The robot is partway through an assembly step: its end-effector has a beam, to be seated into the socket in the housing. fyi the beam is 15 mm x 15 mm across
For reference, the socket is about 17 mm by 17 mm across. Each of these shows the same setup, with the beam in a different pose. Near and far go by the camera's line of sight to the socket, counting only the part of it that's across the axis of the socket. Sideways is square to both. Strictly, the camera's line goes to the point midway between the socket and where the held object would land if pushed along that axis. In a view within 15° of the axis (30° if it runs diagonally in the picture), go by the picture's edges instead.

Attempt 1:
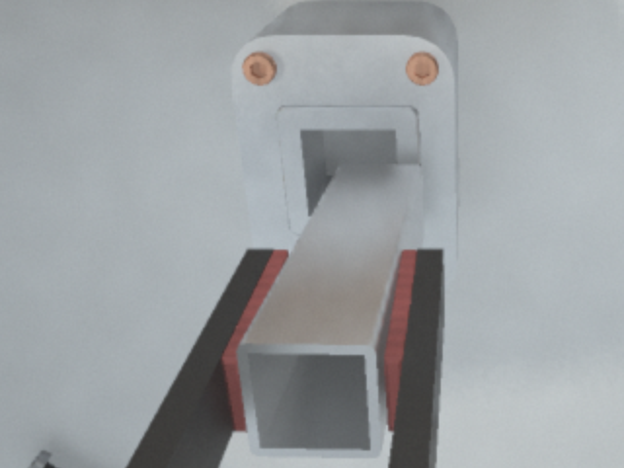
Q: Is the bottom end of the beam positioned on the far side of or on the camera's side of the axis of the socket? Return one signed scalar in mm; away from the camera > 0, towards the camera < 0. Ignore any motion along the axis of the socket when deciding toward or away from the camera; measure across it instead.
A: 2.3

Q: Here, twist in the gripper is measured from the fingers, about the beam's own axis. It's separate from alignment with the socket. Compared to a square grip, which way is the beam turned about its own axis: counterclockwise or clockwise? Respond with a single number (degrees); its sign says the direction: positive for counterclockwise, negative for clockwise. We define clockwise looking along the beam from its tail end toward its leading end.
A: 0

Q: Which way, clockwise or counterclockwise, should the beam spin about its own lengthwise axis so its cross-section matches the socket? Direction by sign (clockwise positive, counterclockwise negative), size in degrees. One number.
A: 0
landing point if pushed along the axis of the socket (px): (383, 196)
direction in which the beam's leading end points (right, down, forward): [0.03, -0.39, 0.92]

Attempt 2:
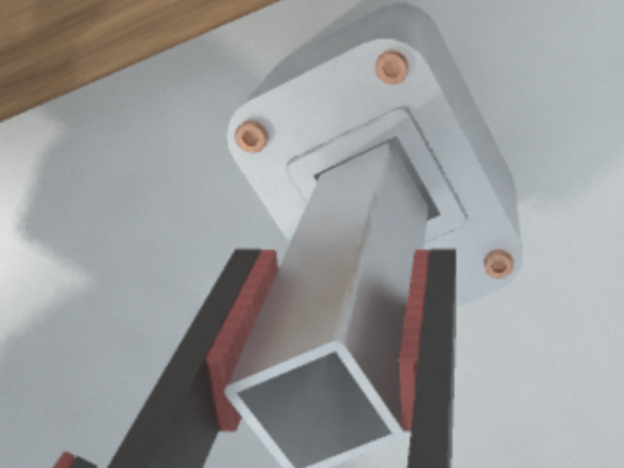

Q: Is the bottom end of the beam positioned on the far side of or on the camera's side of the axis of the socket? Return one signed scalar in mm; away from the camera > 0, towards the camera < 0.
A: -0.3

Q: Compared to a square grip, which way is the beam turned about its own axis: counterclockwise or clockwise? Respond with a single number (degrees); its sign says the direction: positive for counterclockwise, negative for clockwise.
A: 26

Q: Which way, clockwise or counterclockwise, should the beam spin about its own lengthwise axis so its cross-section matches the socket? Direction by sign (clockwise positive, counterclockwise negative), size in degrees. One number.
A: 0
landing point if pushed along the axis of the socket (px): (374, 192)
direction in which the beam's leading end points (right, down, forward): [0.00, -0.44, 0.90]

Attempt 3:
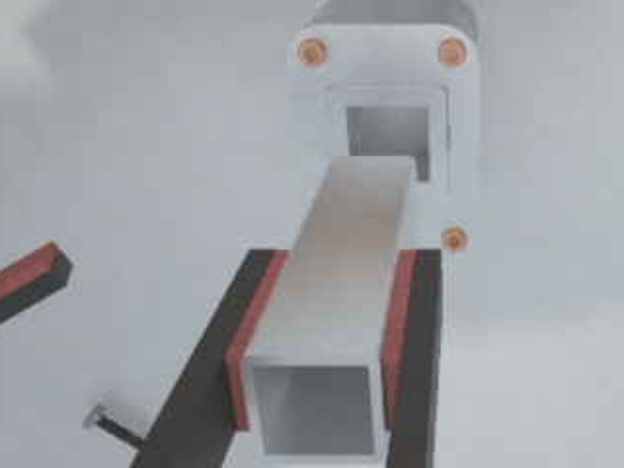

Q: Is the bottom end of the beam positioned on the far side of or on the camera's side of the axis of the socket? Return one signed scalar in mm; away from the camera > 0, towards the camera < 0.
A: 0.0

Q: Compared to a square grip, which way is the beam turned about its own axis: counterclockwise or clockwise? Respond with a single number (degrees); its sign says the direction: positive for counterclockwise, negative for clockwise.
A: 0

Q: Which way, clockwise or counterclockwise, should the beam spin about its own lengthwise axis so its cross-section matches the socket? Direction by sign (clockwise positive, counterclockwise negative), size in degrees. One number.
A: 0
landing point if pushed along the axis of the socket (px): (388, 144)
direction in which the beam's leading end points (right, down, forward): [0.00, -0.43, 0.90]

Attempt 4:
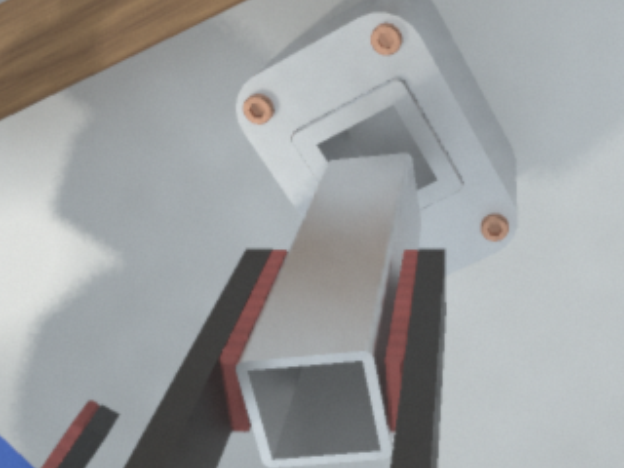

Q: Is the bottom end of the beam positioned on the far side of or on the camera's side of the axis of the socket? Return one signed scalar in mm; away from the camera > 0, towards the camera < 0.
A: 1.6

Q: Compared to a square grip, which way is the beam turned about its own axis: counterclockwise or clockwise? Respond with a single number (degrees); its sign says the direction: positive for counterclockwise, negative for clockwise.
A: 6

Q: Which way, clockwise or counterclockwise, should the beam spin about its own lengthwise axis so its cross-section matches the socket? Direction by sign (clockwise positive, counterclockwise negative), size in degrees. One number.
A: -22
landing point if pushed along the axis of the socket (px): (383, 173)
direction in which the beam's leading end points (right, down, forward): [0.00, -0.43, 0.90]

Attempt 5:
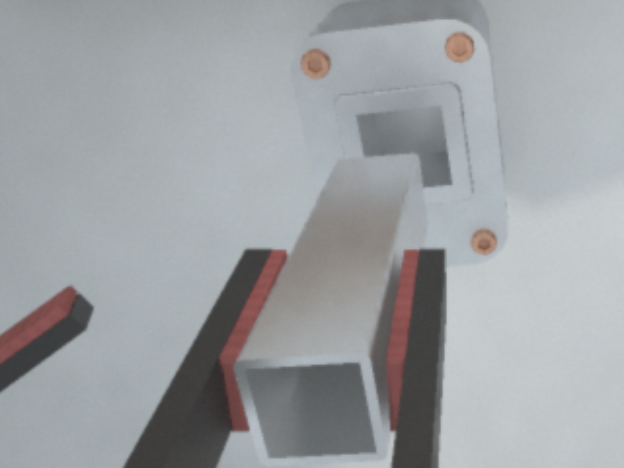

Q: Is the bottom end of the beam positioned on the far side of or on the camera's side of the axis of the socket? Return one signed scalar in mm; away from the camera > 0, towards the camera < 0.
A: 1.8

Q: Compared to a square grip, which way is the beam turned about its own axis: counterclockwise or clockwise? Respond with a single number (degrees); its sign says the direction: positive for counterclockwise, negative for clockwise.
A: 5

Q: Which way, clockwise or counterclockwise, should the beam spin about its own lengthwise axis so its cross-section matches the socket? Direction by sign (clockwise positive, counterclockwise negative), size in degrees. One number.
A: -1
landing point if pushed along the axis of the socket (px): (393, 155)
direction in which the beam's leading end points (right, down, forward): [0.03, -0.43, 0.90]

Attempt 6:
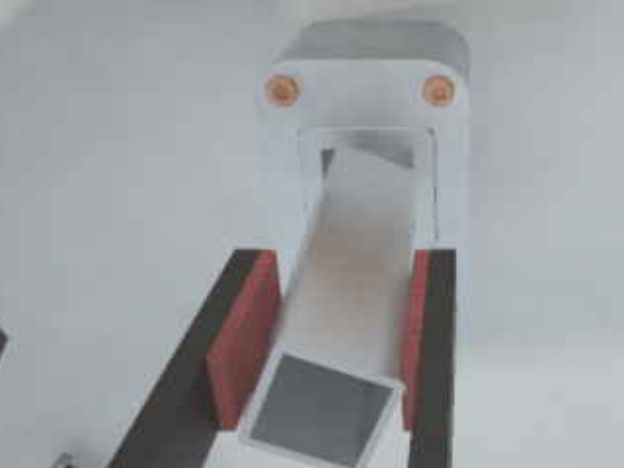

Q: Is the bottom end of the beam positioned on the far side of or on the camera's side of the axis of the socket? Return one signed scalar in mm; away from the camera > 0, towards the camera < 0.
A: -2.5

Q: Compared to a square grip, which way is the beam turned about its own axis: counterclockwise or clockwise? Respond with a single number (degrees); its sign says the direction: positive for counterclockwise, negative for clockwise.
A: -24

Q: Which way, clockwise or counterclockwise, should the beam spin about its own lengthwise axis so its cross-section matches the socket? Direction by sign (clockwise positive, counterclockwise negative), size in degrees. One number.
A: -24
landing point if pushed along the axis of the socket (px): (369, 178)
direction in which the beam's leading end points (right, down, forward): [-0.04, -0.44, 0.90]

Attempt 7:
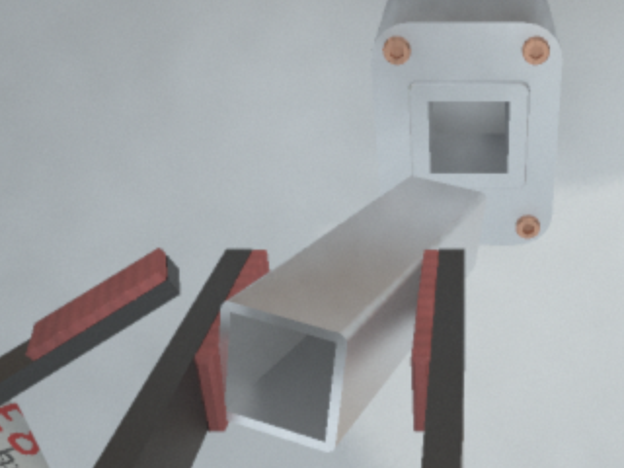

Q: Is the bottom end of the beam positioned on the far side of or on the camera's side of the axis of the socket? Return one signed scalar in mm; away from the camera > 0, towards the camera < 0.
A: 1.7

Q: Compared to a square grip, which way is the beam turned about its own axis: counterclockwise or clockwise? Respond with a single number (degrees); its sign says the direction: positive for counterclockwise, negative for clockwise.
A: -9

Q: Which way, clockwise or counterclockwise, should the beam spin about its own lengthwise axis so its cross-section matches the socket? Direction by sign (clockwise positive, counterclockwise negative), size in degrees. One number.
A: -7
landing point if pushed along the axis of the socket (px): (445, 145)
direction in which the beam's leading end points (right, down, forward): [0.27, -0.28, 0.92]

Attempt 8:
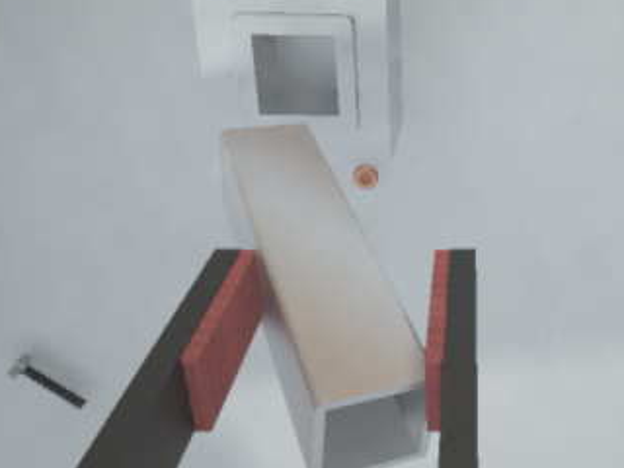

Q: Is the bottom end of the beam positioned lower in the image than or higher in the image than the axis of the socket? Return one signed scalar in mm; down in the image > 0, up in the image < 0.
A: 6.1

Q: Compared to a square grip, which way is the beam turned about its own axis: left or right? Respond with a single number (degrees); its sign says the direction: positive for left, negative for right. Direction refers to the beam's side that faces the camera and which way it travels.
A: -9

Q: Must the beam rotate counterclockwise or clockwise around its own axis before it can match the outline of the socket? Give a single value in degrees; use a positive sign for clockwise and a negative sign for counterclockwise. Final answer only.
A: -5
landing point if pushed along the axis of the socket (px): (304, 104)
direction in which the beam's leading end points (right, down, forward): [-0.40, -0.59, 0.70]
